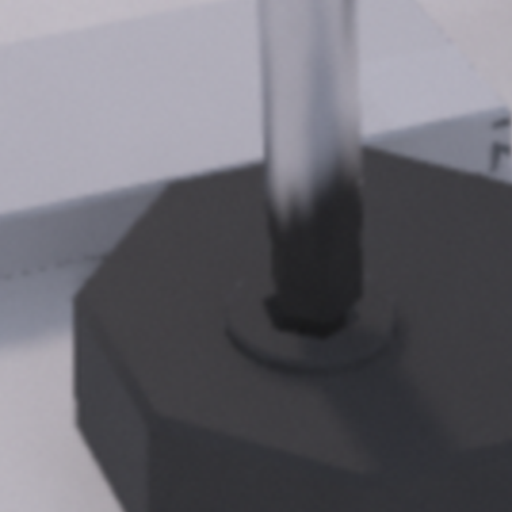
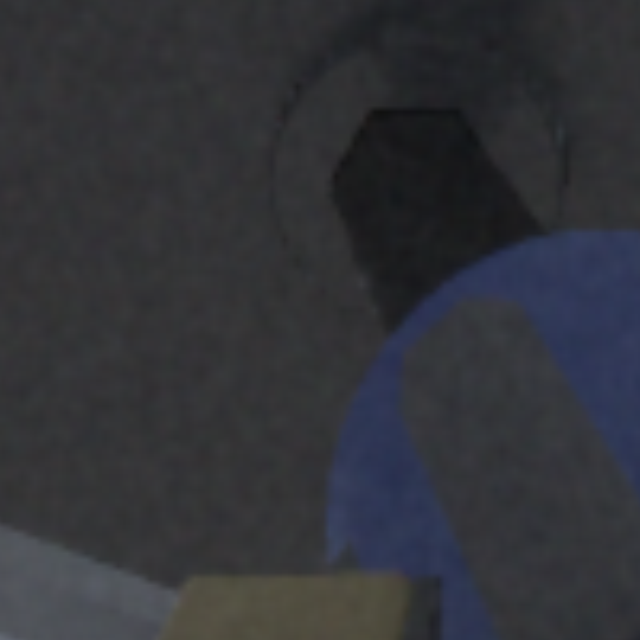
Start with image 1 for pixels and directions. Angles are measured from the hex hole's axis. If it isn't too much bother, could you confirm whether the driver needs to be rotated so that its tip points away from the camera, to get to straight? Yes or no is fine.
No

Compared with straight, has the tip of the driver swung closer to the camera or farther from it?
farther

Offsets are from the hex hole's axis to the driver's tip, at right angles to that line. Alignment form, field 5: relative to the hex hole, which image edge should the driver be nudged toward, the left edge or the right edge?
Left edge

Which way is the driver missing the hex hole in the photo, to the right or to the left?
It's missing it to the right.

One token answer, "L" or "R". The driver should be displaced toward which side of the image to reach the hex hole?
L

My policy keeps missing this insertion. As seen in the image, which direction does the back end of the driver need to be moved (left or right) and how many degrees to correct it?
Right, 2 degrees

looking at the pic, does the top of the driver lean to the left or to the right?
left

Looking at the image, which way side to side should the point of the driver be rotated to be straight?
Left
